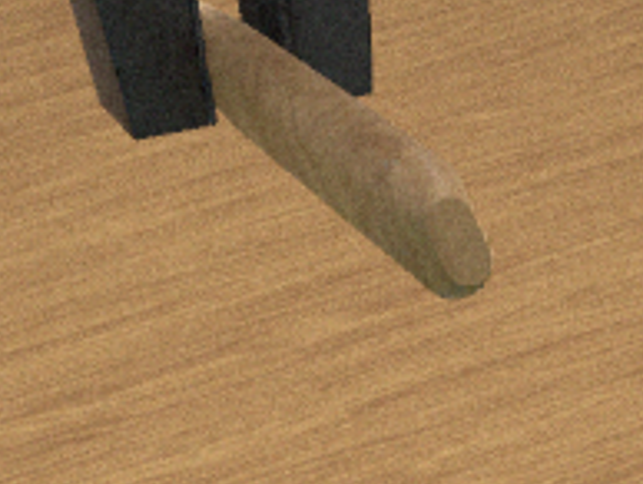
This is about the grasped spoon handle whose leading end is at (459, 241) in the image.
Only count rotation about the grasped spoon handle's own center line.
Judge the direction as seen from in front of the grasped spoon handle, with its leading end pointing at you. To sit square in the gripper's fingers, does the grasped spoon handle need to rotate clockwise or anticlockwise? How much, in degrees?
clockwise, 18°
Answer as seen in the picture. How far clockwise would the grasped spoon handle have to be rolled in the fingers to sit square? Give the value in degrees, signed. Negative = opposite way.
18
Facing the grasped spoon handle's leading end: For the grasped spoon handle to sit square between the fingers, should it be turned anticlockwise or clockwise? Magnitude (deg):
clockwise, 18°
